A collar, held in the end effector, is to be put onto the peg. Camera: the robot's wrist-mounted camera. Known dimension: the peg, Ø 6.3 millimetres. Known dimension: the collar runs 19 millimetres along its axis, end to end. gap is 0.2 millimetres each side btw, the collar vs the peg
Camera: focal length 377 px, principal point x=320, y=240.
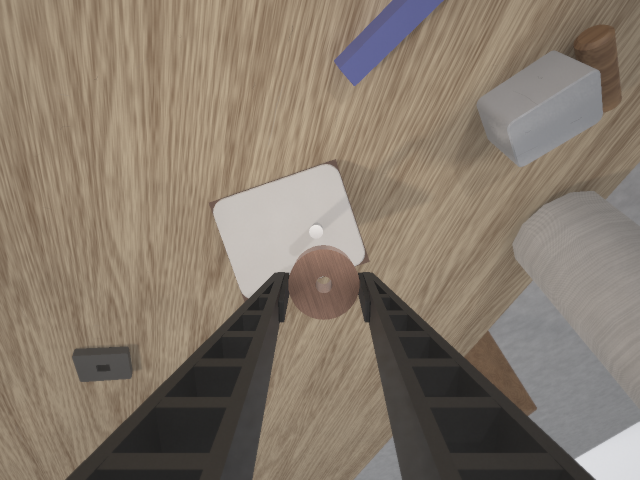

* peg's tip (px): x=316, y=231
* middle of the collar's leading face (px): x=323, y=276
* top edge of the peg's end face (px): x=316, y=224
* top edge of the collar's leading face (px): x=323, y=245
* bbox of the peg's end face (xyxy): [309, 224, 323, 238]
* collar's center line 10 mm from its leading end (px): x=323, y=280
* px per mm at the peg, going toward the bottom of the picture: 2.2
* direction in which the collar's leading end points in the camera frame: [0.00, -0.08, 1.00]
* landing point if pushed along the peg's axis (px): x=323, y=274
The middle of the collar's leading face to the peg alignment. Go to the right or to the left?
left
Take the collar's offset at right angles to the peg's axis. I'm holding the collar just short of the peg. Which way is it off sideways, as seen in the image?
Right.
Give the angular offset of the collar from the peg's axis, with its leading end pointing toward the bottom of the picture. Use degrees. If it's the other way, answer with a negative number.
0
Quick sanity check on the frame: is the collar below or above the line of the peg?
Below
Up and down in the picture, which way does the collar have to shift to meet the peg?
Up
